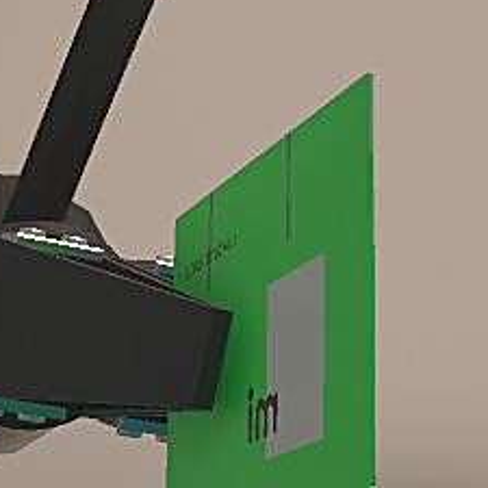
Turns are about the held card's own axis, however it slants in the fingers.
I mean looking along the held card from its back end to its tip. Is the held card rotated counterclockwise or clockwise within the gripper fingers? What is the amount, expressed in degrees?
7 deg clockwise

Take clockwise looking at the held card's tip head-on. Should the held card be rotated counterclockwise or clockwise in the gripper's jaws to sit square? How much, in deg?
7 deg clockwise

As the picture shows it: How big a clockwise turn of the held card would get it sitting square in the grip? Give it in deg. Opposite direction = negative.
7
